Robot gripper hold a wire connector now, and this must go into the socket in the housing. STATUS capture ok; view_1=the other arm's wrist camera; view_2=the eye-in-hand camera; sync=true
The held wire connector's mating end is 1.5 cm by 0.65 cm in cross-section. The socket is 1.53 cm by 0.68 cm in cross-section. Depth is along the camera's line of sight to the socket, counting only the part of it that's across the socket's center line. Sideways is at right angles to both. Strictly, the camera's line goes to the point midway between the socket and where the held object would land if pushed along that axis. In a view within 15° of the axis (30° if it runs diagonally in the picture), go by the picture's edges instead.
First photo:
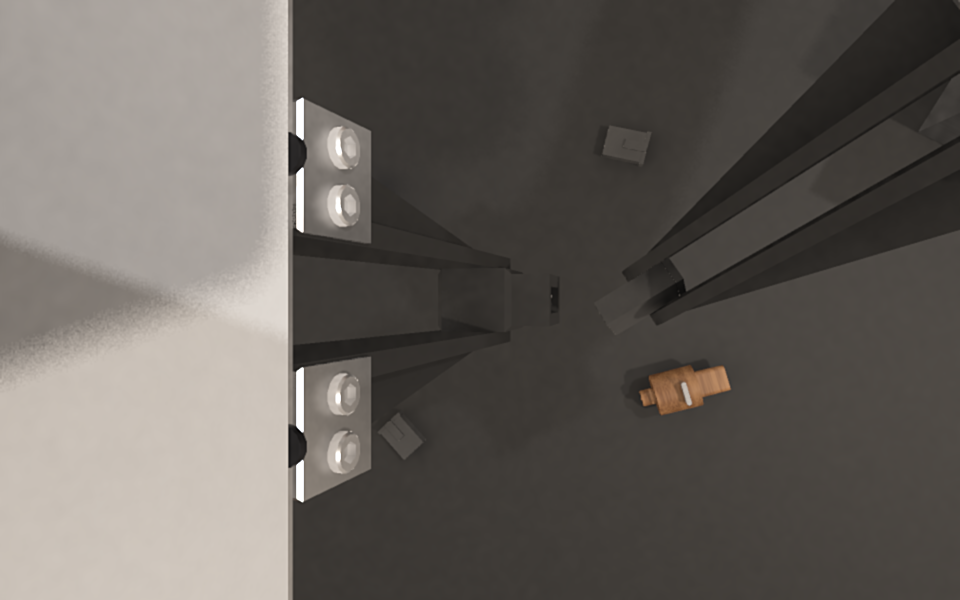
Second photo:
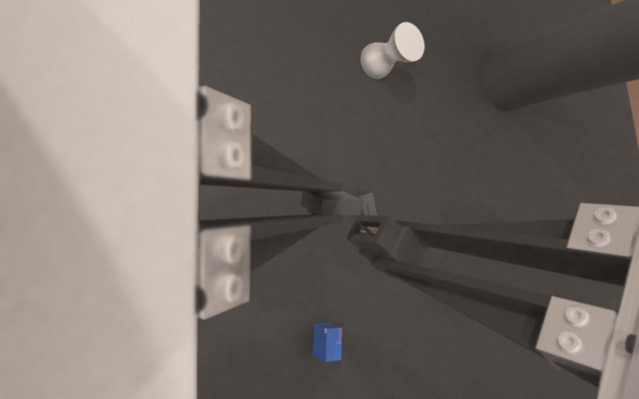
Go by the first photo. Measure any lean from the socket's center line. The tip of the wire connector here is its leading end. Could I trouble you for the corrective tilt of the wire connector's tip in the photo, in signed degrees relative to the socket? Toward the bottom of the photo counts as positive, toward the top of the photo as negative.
-32.1°

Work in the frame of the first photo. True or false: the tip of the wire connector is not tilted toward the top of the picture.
True

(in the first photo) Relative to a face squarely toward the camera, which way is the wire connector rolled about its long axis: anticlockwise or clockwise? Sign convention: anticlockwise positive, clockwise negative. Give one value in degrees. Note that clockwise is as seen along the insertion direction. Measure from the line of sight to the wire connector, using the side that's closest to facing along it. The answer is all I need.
-15.0

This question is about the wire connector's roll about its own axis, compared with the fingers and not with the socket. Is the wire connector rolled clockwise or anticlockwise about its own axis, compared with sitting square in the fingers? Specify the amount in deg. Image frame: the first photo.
Clockwise, 15.5 deg

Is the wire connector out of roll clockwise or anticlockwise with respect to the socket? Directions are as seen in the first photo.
Clockwise

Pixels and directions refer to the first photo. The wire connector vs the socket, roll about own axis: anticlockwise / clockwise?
Clockwise

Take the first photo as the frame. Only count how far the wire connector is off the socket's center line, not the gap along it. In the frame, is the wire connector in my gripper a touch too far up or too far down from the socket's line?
down

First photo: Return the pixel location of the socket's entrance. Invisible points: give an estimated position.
[554, 299]

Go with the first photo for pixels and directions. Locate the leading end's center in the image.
[604, 320]

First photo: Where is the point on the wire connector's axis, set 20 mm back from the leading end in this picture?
[672, 278]

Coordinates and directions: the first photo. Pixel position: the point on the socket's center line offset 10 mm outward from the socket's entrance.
[592, 299]

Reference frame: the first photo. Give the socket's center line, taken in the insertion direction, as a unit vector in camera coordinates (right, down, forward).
[-0.97, 0.00, 0.25]

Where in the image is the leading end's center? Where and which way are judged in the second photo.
[352, 202]

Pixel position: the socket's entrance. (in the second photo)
[366, 227]

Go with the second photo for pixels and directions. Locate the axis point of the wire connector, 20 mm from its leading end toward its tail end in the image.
[313, 202]

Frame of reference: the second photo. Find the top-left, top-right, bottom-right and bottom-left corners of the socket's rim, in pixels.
[359, 220], [381, 222], [374, 235], [353, 233]

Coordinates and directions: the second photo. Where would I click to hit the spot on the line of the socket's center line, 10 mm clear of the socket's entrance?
[351, 216]

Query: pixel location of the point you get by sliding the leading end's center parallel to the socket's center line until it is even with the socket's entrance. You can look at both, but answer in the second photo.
[371, 217]

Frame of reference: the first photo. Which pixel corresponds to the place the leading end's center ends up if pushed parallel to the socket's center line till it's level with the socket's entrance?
[554, 319]

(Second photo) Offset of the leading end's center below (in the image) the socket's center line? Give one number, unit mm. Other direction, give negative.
-5

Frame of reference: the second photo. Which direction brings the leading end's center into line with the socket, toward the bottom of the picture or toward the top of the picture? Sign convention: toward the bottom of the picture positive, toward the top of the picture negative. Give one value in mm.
5
